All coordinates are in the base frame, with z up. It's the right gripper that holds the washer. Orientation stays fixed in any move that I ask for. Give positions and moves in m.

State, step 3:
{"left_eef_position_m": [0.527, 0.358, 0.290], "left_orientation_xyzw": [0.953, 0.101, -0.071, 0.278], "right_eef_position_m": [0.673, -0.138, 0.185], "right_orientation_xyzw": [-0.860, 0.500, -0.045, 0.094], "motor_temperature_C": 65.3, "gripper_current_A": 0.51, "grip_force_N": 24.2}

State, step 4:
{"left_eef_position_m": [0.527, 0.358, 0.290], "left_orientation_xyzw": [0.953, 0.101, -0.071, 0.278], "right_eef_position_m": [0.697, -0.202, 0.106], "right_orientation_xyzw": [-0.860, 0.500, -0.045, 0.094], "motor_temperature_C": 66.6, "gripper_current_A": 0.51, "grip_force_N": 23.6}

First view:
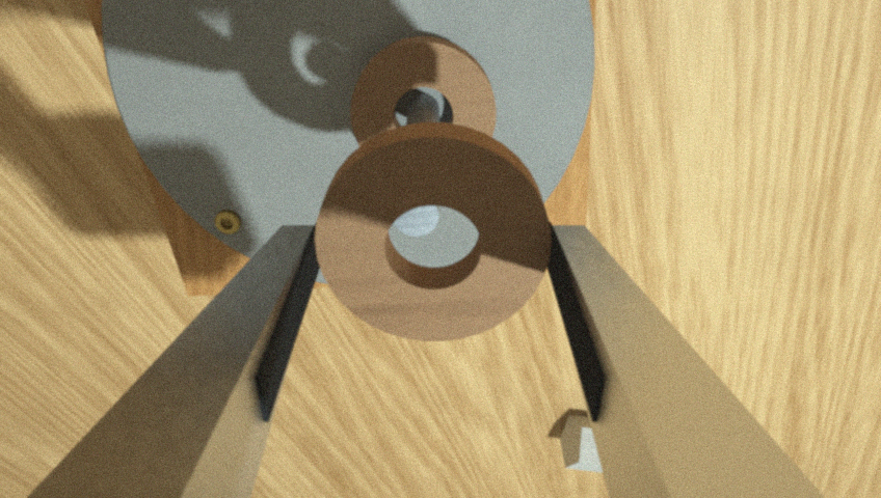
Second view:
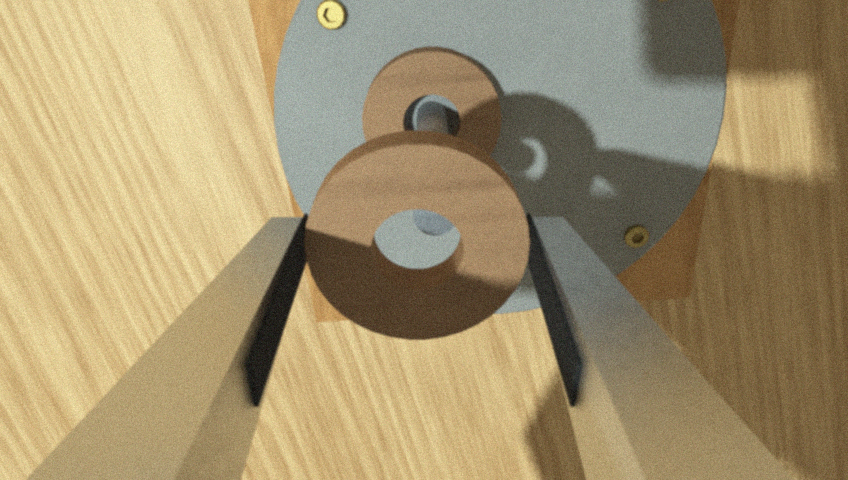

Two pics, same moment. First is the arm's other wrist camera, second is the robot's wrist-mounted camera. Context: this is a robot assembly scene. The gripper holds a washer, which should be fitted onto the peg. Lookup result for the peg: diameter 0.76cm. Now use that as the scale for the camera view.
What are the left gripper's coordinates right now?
[0.527, 0.358, 0.290]
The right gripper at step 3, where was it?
[0.673, -0.138, 0.185]
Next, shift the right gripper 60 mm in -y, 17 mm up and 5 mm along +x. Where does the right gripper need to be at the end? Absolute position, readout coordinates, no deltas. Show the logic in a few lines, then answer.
Now at [0.697, -0.202, 0.106]
Move by [0.005, -0.060, 0.017]
x: 0.697 + 0.005 = 0.702
y: -0.202 - 0.060 = -0.262
z: 0.106 + 0.017 = 0.123
Final answer: [0.702, -0.262, 0.123]
